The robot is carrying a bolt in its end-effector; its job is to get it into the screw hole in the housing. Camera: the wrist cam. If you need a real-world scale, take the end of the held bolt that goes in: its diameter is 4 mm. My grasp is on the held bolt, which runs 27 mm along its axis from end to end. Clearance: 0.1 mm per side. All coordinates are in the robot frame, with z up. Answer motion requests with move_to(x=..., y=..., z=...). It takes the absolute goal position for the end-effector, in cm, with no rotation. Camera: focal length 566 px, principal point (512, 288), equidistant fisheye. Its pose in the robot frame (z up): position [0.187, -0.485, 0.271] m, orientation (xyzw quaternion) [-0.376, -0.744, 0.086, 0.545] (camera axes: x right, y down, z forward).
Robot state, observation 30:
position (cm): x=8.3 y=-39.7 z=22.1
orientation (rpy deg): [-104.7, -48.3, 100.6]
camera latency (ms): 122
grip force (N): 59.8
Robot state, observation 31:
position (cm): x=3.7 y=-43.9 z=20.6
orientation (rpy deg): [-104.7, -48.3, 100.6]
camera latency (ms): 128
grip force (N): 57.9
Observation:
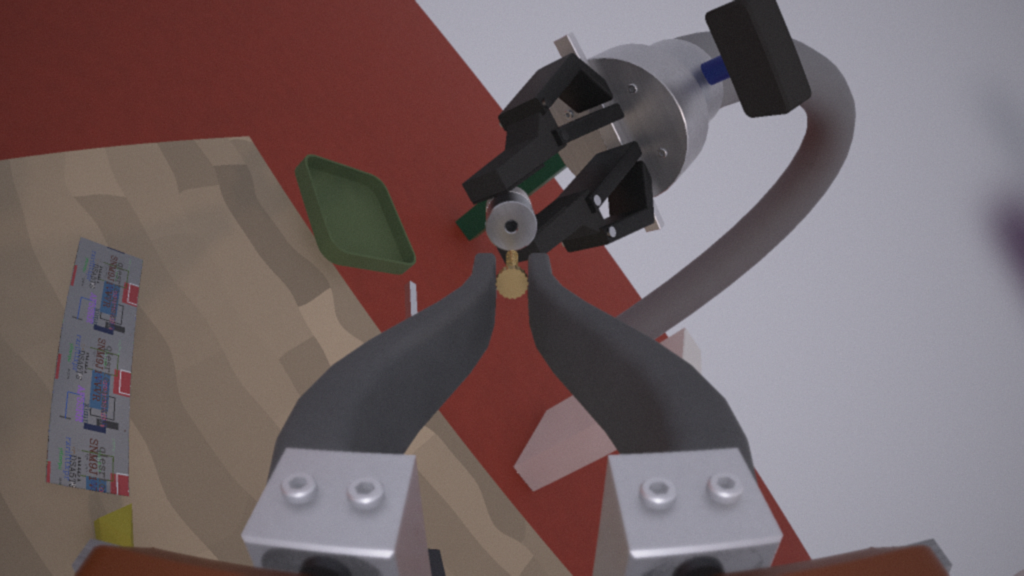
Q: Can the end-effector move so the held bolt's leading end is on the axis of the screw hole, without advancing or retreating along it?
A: move_to(x=3.6, y=-44.5, z=21.1)
